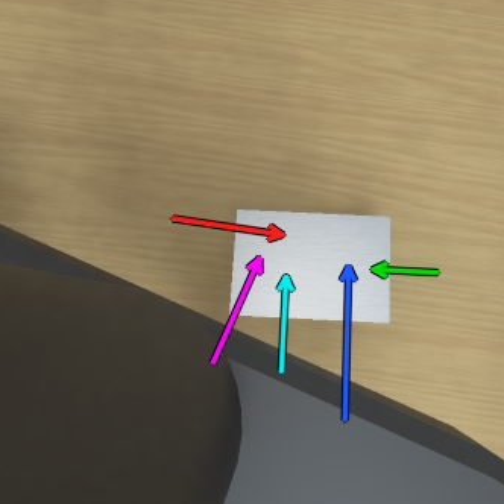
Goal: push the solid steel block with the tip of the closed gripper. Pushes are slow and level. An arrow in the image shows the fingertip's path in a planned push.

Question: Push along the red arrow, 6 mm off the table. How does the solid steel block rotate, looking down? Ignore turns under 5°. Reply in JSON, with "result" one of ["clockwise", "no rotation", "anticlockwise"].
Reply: {"result": "clockwise"}

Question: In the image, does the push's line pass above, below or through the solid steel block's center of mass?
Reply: Above it

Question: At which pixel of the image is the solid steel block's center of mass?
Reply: (310, 268)

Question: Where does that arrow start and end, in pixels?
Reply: From (173, 218) to (282, 234)
